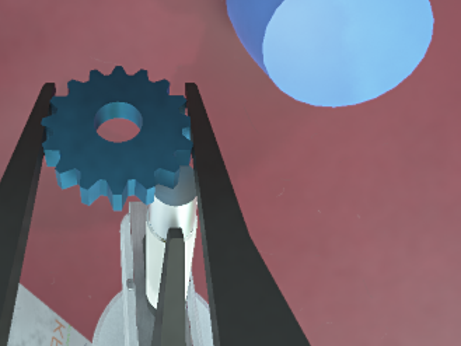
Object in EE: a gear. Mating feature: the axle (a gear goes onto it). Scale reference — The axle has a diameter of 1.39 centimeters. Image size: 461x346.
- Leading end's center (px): (118, 137)
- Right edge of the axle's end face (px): (199, 182)
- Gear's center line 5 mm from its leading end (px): (118, 127)
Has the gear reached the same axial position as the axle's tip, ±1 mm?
Yes
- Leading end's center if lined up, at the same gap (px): (174, 180)
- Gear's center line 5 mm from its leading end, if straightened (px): (117, 126)
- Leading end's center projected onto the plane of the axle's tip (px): (118, 139)
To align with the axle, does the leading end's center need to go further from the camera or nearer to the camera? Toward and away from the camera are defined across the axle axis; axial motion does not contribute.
Nearer
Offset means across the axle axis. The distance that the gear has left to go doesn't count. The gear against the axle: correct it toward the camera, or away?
toward the camera
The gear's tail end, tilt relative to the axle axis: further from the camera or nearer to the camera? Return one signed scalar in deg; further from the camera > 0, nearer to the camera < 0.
-1
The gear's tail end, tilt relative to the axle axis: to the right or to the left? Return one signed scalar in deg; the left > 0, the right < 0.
-1
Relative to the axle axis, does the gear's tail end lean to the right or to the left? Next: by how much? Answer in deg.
Right, 1°
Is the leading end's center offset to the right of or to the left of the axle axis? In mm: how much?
Left, 16 mm
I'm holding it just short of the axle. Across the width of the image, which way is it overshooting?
To the left.
